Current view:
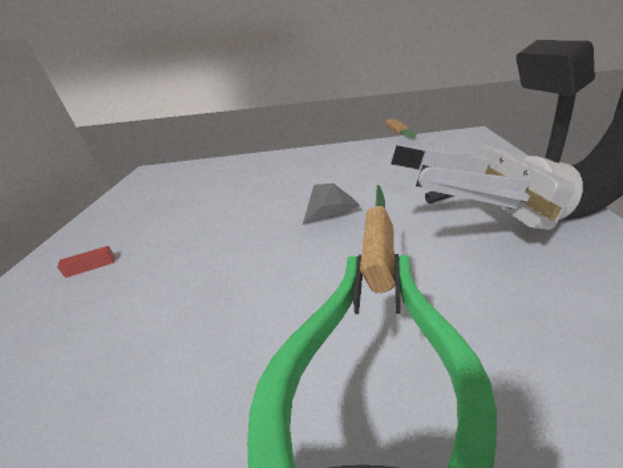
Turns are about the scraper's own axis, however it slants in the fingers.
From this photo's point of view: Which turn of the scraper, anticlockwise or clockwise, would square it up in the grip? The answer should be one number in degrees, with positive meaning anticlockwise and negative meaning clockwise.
-21

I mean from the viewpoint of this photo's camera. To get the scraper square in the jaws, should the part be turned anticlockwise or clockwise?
Clockwise
